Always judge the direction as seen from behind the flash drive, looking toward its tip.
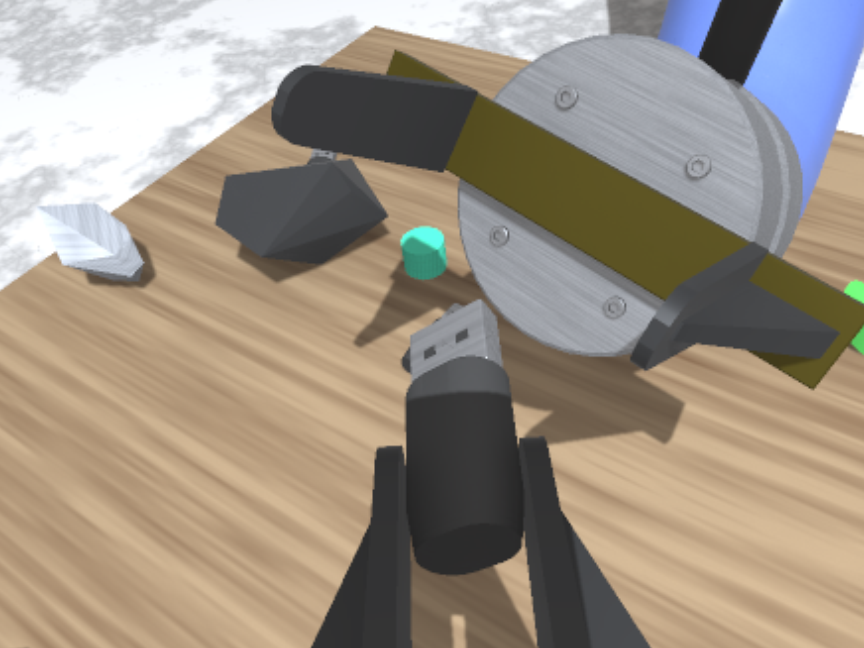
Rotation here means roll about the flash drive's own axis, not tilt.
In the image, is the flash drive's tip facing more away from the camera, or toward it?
away
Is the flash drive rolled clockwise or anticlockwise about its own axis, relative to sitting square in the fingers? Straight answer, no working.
anticlockwise
